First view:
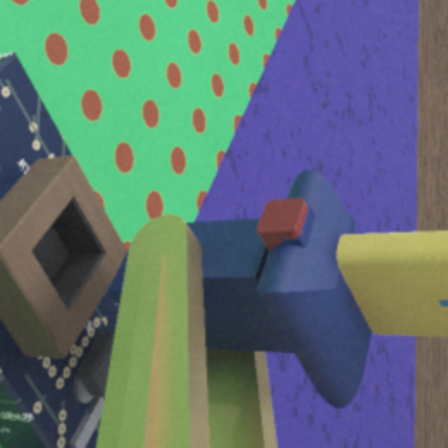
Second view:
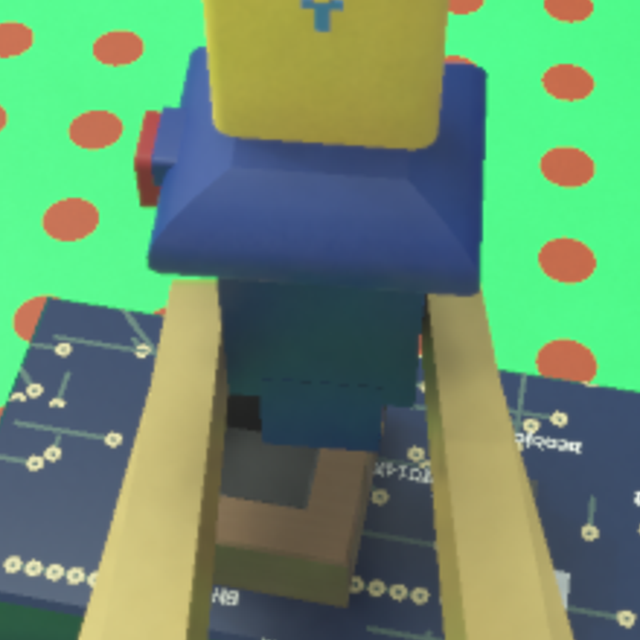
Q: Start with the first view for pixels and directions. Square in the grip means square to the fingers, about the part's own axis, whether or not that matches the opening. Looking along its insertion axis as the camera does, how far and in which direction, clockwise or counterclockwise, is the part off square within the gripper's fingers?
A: It's 5° clockwise off square in the fingers.

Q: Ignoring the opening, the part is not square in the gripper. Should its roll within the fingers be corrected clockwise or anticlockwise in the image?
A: Anticlockwise

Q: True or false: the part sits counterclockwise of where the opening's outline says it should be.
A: True.

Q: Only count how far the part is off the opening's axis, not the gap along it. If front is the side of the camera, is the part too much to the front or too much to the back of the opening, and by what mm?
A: Too much to the back, 5.1 mm.

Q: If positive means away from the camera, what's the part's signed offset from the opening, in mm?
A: +5.1 mm

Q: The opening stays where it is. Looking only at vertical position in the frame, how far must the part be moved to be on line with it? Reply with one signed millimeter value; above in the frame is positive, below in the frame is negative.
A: +5.5 mm

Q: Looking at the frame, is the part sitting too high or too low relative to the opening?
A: Too low
